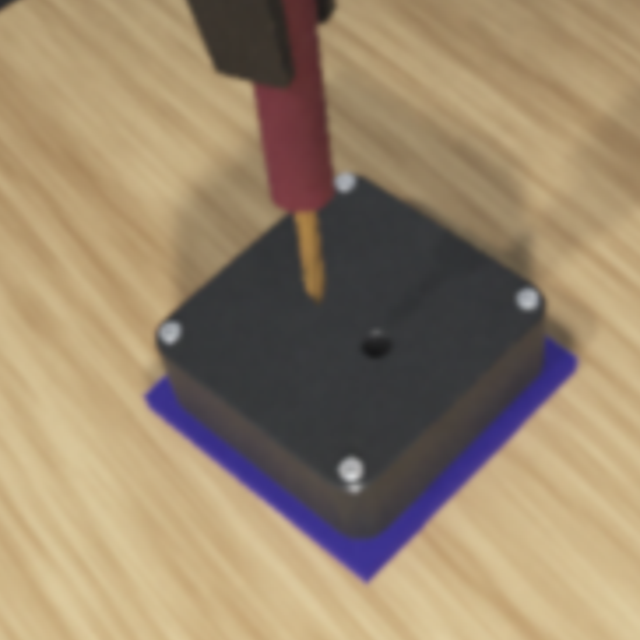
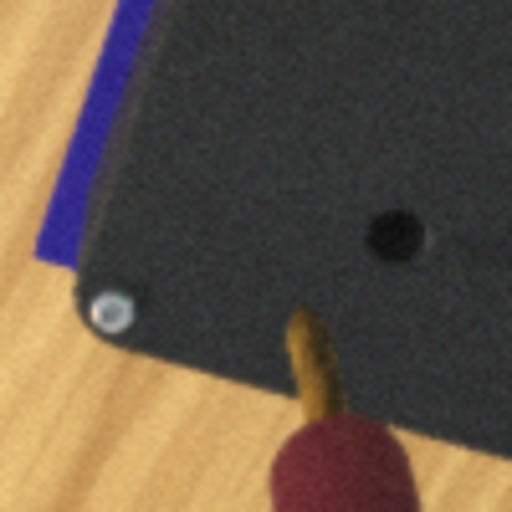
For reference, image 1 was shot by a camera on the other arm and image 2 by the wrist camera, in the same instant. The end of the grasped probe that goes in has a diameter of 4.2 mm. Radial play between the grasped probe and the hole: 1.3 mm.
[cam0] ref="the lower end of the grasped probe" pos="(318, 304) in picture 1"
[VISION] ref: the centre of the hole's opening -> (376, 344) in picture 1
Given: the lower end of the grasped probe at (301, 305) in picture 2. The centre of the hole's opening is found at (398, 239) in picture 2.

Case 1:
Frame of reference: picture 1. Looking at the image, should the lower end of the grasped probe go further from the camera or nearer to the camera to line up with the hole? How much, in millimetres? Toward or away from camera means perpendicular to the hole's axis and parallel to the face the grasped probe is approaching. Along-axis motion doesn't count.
further, 6.9 mm

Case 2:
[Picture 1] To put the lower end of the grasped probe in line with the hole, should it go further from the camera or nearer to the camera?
further

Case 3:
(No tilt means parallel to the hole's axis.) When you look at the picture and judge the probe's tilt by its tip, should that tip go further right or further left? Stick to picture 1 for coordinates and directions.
The tip should go further right.

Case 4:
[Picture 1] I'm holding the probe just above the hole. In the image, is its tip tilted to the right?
No

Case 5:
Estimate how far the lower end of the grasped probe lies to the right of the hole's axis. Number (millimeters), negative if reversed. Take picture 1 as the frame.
-11.3

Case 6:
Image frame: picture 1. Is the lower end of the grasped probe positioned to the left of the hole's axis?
yes

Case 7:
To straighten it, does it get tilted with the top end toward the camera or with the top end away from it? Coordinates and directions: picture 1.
Top toward

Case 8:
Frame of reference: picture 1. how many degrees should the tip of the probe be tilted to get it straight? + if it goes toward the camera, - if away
-4°

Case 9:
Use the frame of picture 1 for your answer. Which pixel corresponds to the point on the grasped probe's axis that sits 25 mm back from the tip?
(306, 222)

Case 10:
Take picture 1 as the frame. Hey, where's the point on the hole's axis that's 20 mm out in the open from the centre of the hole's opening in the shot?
(369, 292)

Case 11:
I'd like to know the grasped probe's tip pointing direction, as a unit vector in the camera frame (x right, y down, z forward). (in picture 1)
[0.01, 0.49, 0.87]

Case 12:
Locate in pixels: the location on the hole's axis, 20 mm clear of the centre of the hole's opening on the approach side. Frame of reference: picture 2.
(409, 319)

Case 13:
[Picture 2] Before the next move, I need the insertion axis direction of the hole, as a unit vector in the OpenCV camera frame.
[-0.07, -0.38, 0.92]

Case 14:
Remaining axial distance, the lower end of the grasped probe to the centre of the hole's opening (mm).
27.7 mm

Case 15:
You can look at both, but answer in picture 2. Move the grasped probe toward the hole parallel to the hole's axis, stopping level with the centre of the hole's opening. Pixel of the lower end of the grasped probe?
(296, 194)

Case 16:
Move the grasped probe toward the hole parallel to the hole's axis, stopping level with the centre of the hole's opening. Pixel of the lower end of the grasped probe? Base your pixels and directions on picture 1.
(332, 377)

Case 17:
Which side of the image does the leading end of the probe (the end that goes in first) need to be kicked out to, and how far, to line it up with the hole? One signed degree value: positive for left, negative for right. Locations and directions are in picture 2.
-5°

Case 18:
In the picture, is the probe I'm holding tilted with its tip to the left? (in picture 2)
Yes
